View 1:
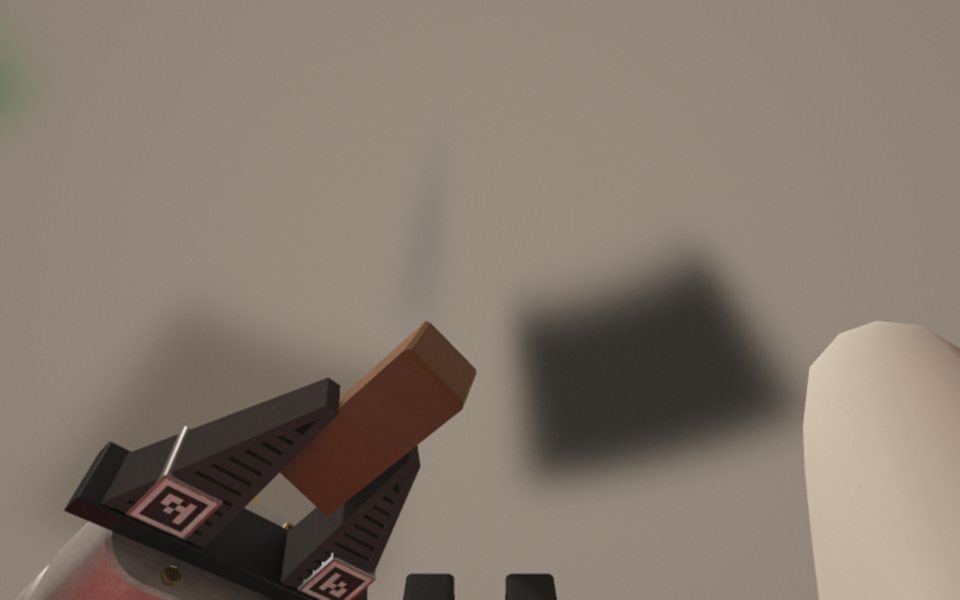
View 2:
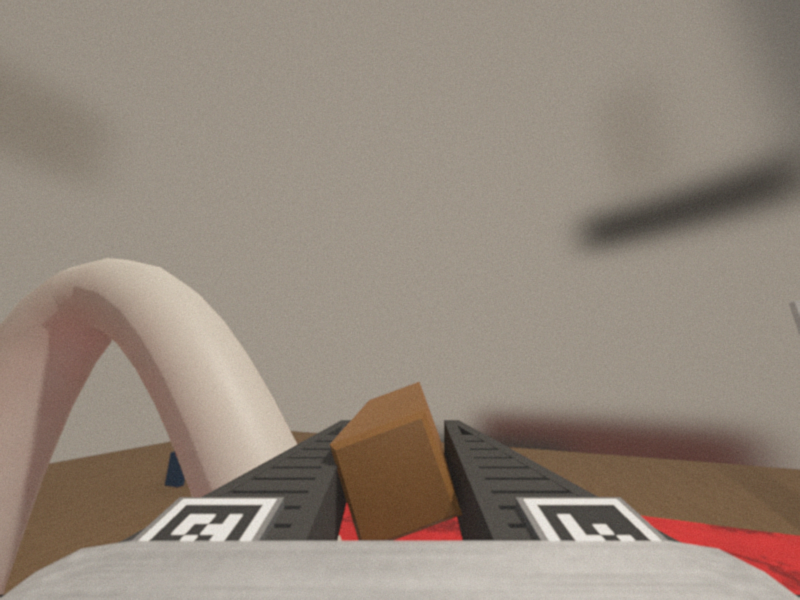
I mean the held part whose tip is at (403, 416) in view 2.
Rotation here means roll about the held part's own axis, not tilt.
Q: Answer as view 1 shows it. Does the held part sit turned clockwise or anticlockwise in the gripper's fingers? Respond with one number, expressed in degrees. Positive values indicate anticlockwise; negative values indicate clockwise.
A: -19.9
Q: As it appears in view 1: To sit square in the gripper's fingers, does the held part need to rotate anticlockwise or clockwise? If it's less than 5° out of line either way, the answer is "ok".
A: Anticlockwise
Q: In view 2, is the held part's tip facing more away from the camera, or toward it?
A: Away
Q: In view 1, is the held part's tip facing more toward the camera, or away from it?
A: Toward
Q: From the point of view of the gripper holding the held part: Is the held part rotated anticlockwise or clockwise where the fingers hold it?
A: Anticlockwise
